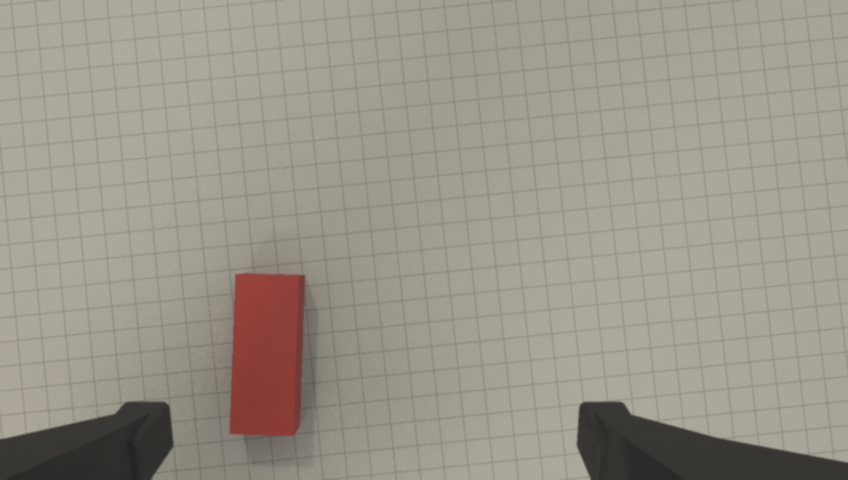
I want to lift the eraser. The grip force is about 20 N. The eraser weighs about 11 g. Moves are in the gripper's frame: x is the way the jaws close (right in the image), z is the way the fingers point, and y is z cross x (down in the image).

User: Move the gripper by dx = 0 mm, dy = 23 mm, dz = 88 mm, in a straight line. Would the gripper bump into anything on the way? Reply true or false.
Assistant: true
